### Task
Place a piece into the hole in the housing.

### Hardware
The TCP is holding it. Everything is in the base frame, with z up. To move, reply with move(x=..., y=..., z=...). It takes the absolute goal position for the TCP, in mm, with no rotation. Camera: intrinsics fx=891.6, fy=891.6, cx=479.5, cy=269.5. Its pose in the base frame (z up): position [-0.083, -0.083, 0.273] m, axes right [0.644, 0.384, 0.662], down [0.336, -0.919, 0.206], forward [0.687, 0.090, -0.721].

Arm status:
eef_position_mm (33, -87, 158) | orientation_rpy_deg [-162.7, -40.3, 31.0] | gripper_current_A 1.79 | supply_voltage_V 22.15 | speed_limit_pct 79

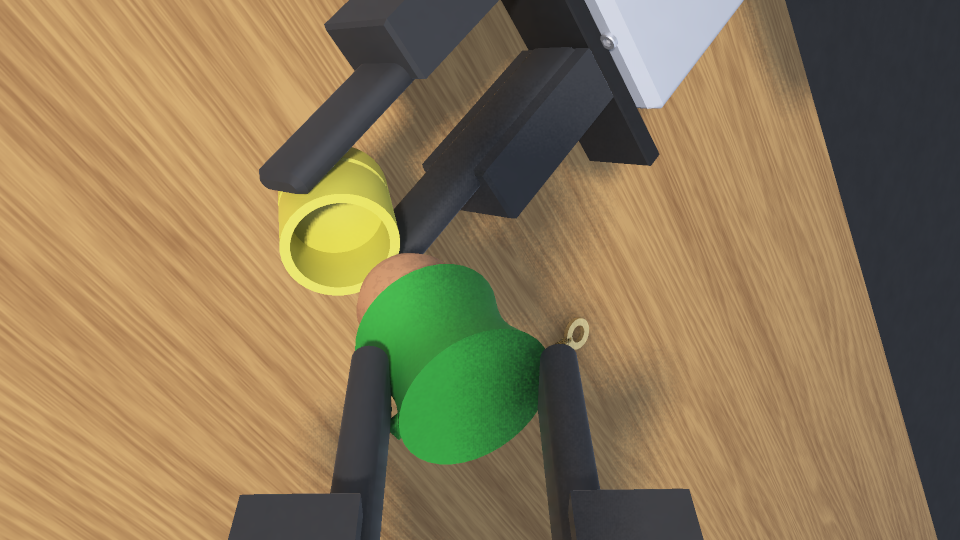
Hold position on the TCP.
move(x=33, y=-87, z=158)
